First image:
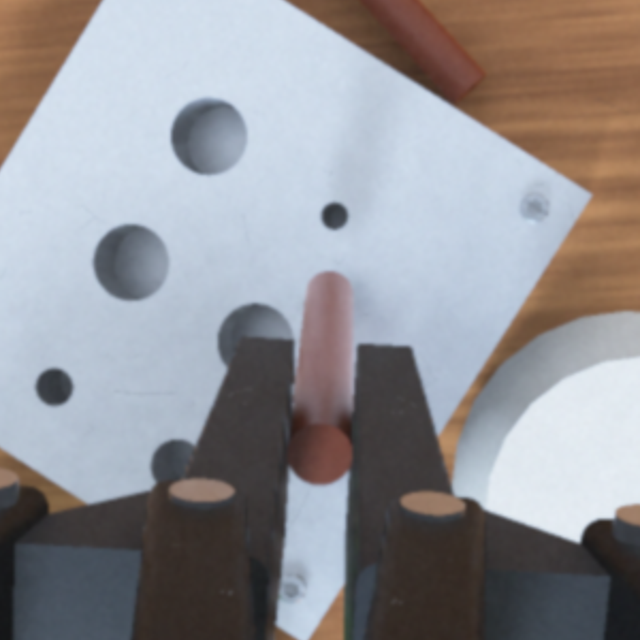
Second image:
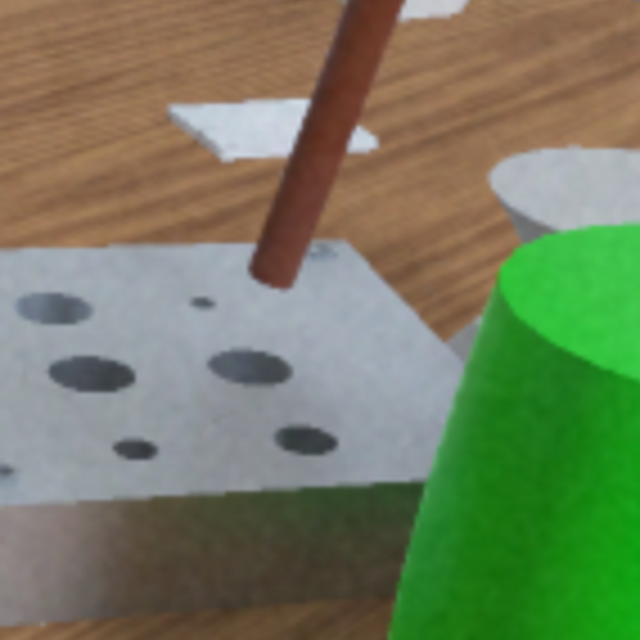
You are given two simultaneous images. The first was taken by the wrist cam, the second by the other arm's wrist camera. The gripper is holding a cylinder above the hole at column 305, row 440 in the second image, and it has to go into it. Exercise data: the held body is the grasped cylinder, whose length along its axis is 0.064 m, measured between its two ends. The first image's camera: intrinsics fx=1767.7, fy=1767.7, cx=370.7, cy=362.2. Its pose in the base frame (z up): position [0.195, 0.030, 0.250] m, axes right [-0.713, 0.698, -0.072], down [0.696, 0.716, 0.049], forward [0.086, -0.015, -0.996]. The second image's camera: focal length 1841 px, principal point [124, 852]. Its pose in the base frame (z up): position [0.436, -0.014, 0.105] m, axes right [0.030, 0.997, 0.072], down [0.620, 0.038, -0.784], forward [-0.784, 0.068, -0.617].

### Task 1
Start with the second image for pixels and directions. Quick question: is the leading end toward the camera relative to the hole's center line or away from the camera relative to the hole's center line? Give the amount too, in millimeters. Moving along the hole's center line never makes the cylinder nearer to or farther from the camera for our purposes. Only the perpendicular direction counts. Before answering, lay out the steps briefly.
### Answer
The second image: leading end at [270, 276], hole at [305, 440]
The first image: leading end at [329, 294], hole at [177, 466]
Let g be the gap along the axis, d the offset away from the second image's camera, and s the offset to the right in the second image
s ≈ -6.6 mm
In the second image it looks 19.2 mm out along the axis: 0.91 g + 0.42 d + 0.01 s = 19.2
In the first image it looks -28.1 mm out along the axis: 0.21 g - 0.97 d - 0.08 s = -28.1
Solving: g = 6.9 mm, d = 31.0 mm
So: Away, 31.0 mm

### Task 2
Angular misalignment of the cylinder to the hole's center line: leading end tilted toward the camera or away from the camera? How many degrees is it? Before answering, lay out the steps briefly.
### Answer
If it were straight, the cylinder would be seen about 70° from end-on
It's seen about 66° from end-on
Its back end leans 70 - 66 = 4° toward the camera, so its leading end points away from the camera
So: Away, 4°

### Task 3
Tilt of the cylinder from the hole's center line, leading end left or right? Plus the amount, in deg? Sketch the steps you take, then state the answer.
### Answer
Leading end at [270, 276]
30 mm back along its center line: [361, 39]
If it were straight, that would be at [302, 20]
The difference has a component of 60.6 px right
At about 8.79 px/mm, that's 60.6 / 8.79 = 6.9 mm
Its back end leans asin(6.9 / 30) = 13° that way, so its leading end points left
So: Left, 13°
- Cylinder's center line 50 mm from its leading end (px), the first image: [322, 409]
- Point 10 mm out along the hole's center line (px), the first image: [163, 474]
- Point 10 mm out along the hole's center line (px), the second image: [317, 356]
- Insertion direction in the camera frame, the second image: [-0.07, 0.78, 0.62]
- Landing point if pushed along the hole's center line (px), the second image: [264, 329]
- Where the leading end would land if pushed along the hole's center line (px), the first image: [334, 293]

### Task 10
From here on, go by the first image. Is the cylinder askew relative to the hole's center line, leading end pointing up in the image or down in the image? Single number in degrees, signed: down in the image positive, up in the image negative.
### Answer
-13

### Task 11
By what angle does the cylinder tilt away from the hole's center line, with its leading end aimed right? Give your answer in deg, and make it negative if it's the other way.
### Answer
-5
